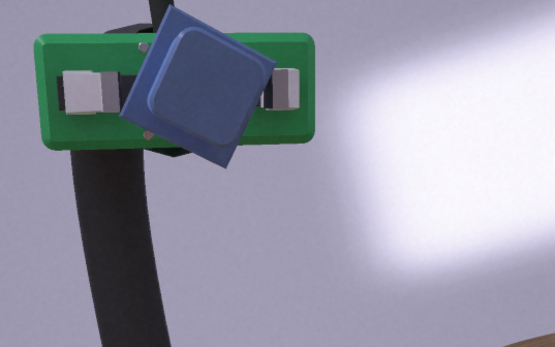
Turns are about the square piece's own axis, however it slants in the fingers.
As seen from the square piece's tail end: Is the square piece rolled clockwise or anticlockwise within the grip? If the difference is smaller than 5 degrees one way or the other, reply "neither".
anticlockwise
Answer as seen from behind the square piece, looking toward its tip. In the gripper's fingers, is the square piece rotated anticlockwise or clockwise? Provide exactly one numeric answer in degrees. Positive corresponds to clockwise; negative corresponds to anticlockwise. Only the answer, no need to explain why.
-27.7
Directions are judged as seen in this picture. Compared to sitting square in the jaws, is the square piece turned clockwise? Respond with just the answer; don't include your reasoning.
yes
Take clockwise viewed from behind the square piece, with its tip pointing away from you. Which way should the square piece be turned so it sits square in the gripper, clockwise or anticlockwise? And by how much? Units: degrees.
clockwise, 27.7 degrees
